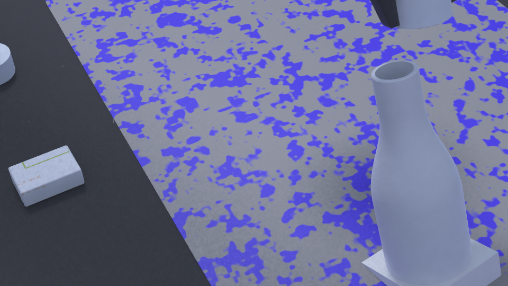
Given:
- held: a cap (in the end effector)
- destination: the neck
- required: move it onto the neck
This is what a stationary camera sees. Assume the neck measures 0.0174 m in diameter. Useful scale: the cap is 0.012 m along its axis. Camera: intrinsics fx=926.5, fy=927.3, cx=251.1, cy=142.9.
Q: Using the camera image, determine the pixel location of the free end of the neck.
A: (394, 70)
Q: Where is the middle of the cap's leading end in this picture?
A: (421, 18)
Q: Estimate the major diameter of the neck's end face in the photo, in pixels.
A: 49 px
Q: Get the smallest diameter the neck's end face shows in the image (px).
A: 21 px
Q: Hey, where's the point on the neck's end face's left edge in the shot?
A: (370, 74)
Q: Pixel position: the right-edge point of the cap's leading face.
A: (452, 13)
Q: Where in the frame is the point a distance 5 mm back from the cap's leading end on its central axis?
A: (419, 5)
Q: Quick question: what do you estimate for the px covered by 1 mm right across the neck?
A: 2.8
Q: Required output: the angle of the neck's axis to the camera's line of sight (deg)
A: 64 degrees
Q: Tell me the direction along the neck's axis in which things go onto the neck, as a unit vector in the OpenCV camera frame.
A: [0.23, 0.85, 0.47]
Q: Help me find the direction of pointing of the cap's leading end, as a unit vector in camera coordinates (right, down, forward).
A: [0.20, 0.89, 0.41]
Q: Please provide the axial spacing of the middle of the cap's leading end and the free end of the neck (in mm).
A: 9.1 mm
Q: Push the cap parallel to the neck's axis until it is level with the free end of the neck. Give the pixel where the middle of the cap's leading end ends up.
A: (424, 40)
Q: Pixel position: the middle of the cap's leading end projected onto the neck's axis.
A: (390, 47)
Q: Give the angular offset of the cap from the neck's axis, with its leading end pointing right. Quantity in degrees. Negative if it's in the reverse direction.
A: -2
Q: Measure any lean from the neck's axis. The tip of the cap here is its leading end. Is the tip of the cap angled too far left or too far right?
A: Too far left
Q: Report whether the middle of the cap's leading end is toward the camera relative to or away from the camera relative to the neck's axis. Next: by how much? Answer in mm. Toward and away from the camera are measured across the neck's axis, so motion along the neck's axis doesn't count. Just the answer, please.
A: away, 21.2 mm
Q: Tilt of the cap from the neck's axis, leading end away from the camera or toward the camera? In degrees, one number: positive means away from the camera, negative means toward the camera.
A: -4
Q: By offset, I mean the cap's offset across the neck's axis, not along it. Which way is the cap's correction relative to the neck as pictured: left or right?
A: Left
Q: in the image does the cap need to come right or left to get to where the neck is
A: left
